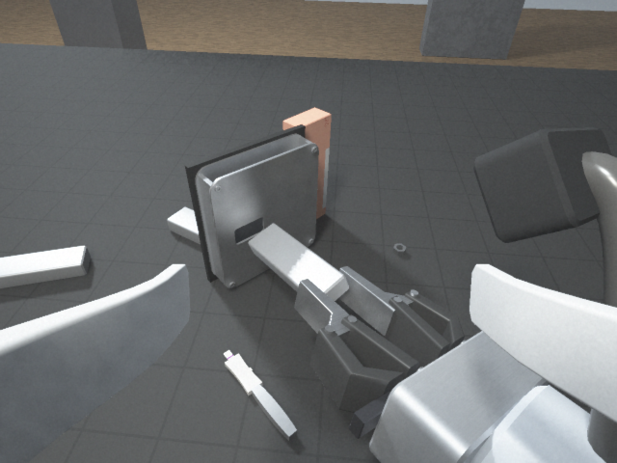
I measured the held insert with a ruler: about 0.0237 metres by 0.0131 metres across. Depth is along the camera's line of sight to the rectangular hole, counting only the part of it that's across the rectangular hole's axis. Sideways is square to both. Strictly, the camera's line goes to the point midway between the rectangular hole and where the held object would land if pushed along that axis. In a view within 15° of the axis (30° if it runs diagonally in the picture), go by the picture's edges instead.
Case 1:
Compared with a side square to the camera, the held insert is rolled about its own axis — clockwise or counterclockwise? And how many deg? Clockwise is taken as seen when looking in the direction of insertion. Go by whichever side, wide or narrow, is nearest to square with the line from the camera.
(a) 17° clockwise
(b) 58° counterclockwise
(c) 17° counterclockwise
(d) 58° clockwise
a
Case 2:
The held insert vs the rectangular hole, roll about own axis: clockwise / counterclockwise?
counterclockwise
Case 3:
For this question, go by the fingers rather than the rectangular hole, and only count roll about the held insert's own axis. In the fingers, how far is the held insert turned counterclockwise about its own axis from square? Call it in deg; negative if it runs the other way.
31
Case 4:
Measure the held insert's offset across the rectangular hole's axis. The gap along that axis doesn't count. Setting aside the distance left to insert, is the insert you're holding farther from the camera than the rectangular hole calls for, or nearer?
Farther
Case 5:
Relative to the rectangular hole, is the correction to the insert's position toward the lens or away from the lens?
Toward the lens
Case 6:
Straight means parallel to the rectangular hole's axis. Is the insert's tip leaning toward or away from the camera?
It's leaning away from the camera.
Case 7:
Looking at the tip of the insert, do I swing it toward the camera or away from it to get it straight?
Toward
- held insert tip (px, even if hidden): (263, 237)
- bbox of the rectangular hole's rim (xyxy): [234, 216, 264, 245]
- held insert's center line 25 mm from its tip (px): (282, 253)
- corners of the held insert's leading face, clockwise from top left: (248, 241), (272, 223), (277, 234), (254, 252)
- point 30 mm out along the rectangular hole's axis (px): (275, 253)
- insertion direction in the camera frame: [-0.64, -0.50, 0.58]
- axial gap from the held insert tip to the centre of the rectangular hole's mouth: 8.6 mm
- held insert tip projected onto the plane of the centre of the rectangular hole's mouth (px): (256, 231)
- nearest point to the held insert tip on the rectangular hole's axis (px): (256, 237)
